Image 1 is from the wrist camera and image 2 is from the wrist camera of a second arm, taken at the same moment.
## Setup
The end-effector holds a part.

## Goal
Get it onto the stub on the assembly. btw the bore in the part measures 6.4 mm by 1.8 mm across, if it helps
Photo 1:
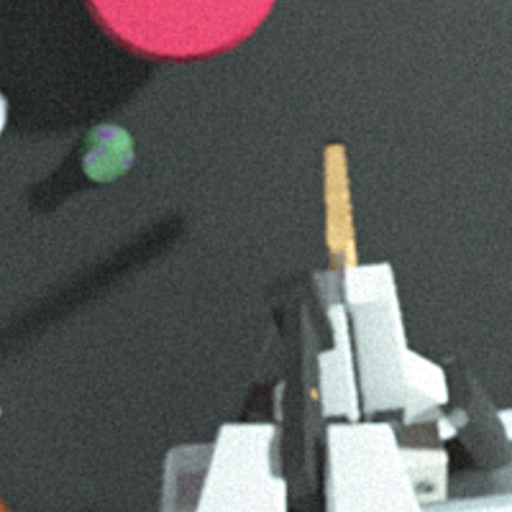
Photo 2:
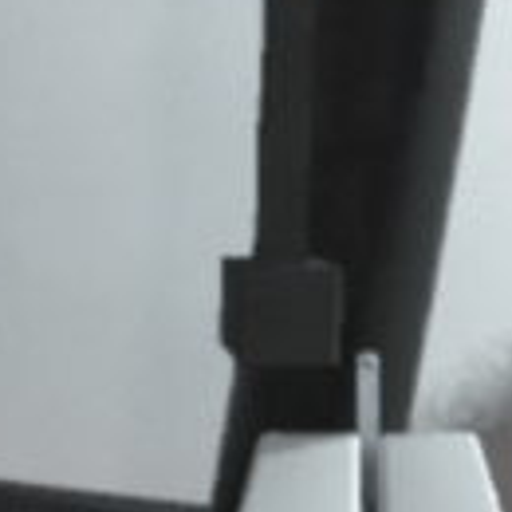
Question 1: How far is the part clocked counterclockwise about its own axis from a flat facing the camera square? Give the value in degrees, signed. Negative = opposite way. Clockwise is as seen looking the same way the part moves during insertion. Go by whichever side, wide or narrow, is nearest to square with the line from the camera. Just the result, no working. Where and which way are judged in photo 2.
9
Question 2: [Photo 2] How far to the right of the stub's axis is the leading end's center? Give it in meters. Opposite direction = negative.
-0.008
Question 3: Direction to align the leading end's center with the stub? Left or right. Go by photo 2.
Right
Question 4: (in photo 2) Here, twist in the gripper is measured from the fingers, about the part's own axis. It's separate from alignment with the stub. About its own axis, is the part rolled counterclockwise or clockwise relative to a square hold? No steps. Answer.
Counterclockwise
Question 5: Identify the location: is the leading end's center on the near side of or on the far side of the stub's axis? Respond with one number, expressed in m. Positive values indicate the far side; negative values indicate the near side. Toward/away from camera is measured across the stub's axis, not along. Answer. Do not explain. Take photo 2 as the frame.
0.000
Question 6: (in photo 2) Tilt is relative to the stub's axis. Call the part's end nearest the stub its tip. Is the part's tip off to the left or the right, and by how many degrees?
The left, 2°
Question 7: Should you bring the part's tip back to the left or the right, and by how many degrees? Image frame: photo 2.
The right, 2°
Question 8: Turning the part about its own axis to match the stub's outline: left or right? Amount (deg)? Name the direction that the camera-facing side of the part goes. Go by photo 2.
12° left
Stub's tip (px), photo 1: [344, 297]
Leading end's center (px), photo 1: [301, 306]
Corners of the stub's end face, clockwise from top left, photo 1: [338, 282], [346, 281], [350, 312], [342, 313]
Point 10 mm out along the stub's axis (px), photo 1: [345, 320]
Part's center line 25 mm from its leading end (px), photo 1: [302, 368]
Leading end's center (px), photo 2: [275, 355]
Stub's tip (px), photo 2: [368, 357]
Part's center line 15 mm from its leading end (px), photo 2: [281, 181]
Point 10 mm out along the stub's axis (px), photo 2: [368, 242]
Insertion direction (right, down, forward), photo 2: [0.00, 1.00, 0.04]
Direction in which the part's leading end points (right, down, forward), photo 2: [-0.03, 1.00, 0.02]
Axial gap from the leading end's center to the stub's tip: 0.000 m
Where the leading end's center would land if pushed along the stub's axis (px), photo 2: [275, 358]
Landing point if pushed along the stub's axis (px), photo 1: [301, 305]
